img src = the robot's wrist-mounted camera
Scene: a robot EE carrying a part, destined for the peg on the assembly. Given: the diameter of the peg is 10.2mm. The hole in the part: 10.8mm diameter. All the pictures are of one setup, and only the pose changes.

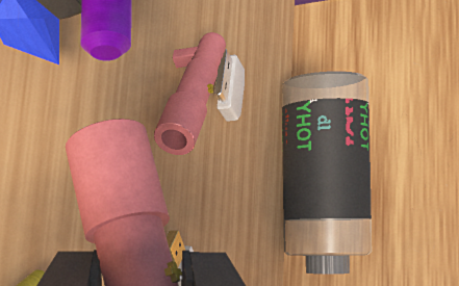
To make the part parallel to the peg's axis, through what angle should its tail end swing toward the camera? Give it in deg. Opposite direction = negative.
-3.2
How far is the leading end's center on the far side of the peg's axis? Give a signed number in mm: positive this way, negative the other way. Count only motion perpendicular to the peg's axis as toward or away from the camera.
10.3

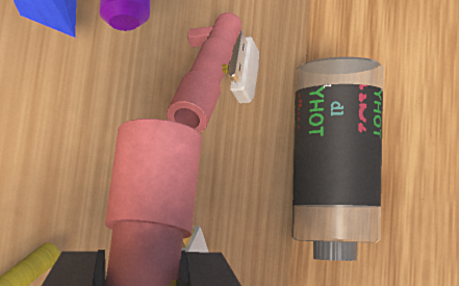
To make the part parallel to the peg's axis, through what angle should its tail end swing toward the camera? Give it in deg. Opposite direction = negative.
3.2
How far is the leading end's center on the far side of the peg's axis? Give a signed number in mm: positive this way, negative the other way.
8.7

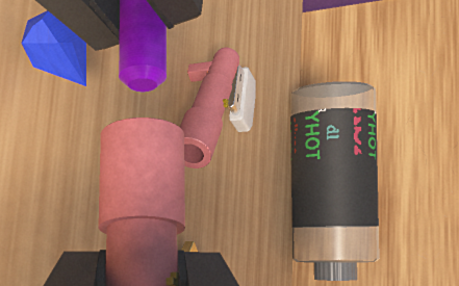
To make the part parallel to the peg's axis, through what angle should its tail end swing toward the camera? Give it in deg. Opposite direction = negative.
0.0
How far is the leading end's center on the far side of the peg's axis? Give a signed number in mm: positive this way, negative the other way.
0.0

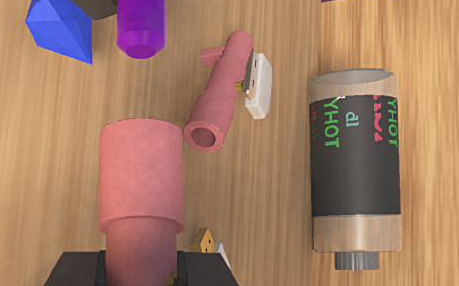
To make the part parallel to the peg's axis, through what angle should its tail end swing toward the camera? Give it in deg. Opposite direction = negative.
0.0
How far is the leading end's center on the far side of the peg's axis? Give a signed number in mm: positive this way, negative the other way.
5.1

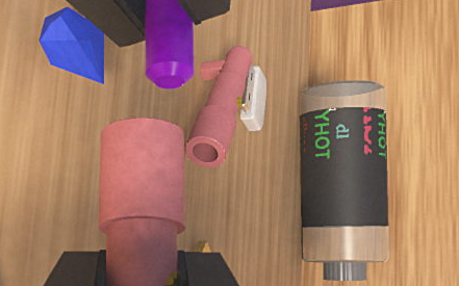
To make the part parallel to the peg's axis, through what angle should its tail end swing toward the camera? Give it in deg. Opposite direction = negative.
0.0
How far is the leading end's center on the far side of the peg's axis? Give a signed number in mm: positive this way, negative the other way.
2.2

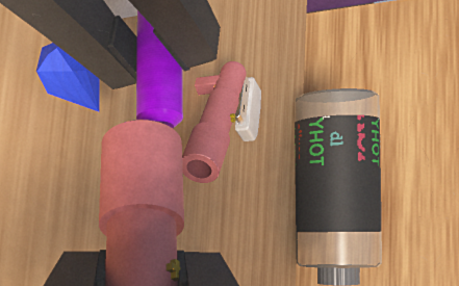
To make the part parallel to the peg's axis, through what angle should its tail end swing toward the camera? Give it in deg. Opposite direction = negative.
-13.7
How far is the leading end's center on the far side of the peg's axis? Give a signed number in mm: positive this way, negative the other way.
-1.1

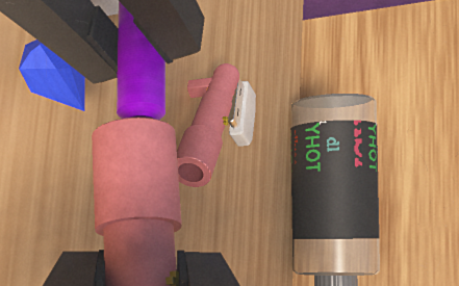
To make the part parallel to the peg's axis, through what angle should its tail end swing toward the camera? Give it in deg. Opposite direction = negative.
0.8
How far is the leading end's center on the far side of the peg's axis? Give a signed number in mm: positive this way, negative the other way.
-0.4

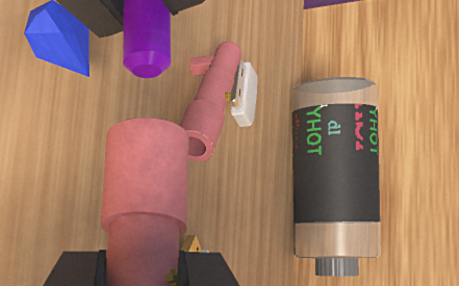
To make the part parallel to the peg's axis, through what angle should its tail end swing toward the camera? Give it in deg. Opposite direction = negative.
-4.1
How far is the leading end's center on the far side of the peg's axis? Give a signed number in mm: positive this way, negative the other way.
3.1
